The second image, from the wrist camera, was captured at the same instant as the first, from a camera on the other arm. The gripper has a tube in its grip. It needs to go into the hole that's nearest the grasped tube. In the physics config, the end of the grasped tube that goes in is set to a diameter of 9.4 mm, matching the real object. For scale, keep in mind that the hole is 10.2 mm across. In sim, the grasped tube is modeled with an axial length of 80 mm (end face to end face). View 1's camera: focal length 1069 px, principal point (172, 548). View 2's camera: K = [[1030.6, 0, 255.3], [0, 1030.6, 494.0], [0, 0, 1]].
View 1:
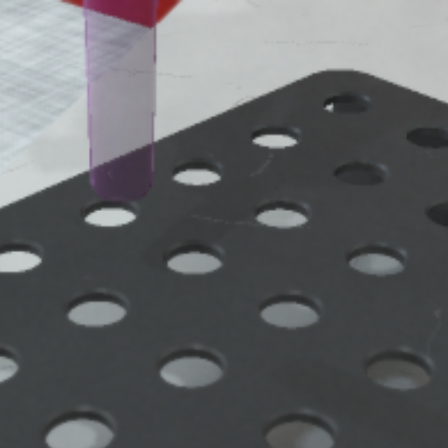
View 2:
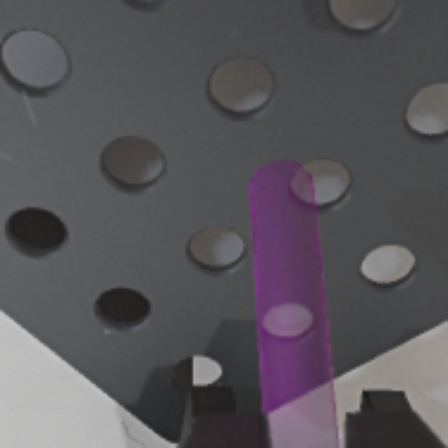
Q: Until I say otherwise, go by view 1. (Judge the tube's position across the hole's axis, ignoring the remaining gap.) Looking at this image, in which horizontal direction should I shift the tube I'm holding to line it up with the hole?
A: To the left.
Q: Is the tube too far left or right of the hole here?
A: right
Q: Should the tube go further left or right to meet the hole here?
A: left
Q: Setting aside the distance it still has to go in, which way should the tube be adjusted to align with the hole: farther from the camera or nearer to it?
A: Farther
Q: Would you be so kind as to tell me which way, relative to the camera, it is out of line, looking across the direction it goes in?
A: Toward the camera
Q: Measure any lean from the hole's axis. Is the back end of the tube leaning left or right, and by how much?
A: Right, 2°
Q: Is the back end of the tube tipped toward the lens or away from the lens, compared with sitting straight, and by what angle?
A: Toward the lens, 11°
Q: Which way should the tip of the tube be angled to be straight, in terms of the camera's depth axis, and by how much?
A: Toward the camera, 11°
